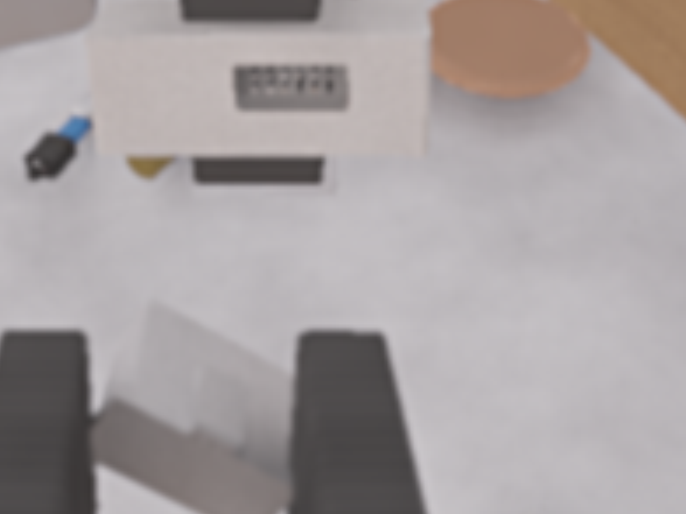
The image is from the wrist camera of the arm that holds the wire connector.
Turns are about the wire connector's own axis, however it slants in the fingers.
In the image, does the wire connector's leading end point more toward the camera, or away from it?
Away
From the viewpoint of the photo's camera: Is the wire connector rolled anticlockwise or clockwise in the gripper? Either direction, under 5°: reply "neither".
Clockwise
